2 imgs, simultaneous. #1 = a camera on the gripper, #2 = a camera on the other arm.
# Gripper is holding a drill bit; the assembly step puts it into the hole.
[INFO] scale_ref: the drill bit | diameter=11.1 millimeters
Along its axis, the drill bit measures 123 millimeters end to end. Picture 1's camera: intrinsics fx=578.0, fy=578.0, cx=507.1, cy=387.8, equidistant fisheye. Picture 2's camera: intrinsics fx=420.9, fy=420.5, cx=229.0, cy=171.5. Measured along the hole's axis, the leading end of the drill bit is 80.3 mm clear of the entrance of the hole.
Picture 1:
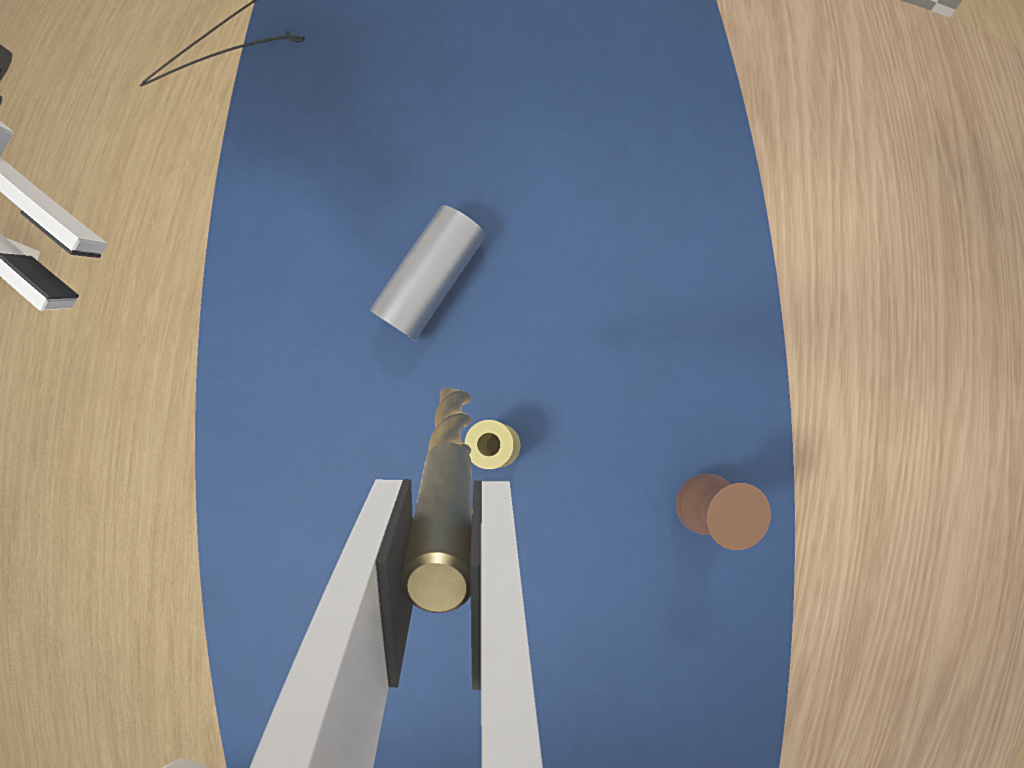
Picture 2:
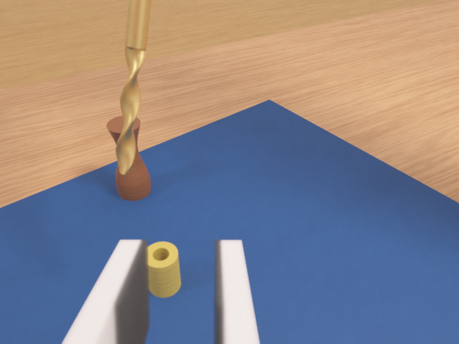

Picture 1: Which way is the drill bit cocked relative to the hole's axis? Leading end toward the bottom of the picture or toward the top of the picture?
Up

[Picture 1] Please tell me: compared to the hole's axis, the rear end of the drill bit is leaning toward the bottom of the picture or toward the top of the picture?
Down
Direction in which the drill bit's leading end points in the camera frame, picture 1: [-0.06, -0.22, 0.97]
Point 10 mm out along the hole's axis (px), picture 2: (159,244)
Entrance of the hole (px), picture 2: (160,254)
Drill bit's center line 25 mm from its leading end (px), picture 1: (453,415)
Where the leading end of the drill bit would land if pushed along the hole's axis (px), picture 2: (140,264)
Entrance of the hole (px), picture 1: (488,444)

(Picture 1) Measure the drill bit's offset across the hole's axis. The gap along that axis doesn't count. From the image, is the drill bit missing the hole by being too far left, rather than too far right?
No

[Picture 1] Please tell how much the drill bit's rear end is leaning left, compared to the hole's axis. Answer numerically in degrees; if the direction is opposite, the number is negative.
-10

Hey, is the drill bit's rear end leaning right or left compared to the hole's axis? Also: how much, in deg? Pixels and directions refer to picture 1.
10° right
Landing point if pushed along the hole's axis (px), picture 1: (490,412)
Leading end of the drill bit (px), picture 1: (455,396)
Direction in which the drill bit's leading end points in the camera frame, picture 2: [-0.16, 0.94, 0.30]

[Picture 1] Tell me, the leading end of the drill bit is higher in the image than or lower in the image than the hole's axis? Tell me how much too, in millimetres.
15.6 mm higher

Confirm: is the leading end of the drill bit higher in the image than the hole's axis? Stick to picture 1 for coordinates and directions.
Yes
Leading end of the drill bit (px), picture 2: (123,171)
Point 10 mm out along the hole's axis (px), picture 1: (485,444)

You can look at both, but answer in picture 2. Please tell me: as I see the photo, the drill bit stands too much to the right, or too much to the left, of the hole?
Too much to the left

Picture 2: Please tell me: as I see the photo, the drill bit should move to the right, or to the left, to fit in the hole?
To the right

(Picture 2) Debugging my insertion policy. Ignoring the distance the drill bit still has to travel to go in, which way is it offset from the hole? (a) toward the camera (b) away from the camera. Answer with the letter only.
a
